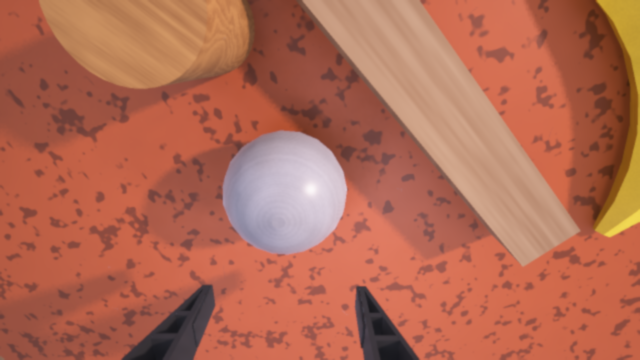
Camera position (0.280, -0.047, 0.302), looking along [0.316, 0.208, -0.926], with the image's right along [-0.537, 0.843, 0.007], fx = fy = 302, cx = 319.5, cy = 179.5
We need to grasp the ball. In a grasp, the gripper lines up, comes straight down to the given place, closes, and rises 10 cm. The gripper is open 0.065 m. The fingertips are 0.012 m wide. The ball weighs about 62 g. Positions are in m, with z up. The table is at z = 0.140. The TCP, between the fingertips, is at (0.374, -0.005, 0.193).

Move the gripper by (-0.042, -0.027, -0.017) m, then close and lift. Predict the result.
It's held firmly, and lifts cleanly.

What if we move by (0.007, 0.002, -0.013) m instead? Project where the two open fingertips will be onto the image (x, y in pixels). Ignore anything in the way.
(220, 286) and (347, 287)
